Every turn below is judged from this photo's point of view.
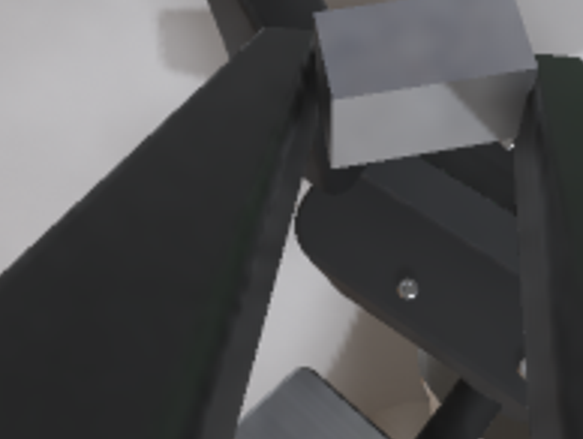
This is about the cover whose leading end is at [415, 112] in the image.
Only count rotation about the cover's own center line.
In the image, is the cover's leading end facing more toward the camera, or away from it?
Away
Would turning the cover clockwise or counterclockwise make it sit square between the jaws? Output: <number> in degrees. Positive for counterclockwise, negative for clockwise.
-18
